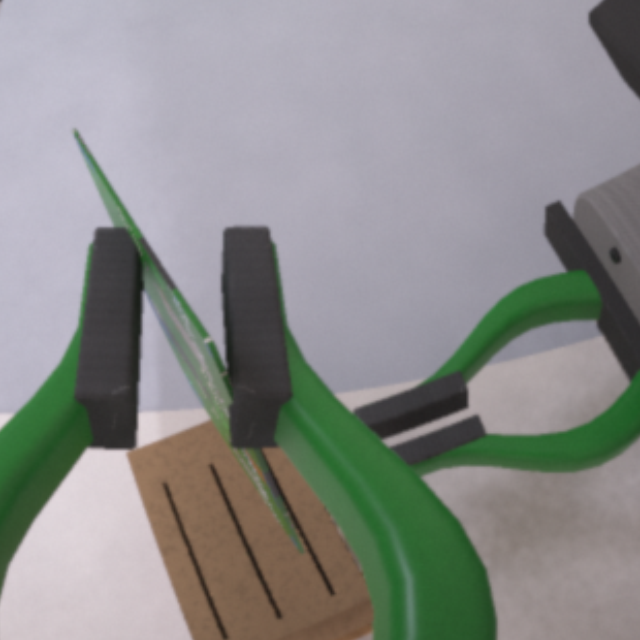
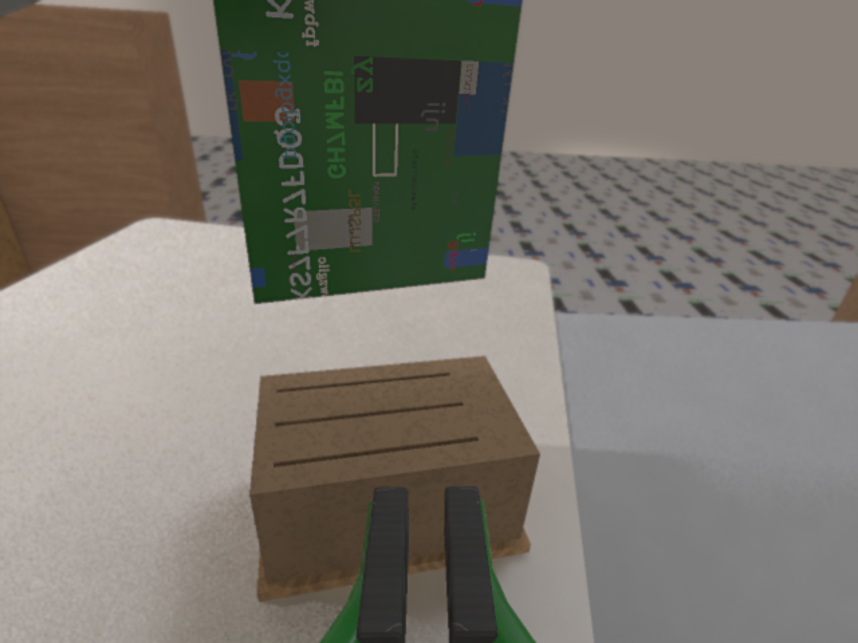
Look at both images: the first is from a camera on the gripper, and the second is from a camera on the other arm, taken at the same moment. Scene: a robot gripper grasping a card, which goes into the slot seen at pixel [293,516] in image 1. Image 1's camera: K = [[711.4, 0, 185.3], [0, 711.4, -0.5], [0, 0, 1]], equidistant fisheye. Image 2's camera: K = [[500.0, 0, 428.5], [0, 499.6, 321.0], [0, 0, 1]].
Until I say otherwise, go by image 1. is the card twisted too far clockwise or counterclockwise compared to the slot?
counterclockwise

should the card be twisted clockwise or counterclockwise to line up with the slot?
clockwise

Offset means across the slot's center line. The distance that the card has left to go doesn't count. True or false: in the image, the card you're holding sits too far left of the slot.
True

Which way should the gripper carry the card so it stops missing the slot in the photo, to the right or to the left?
It should carry it to the right.

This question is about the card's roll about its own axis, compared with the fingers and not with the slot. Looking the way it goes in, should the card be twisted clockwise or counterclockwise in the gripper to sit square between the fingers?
It should be twisted clockwise in the gripper.
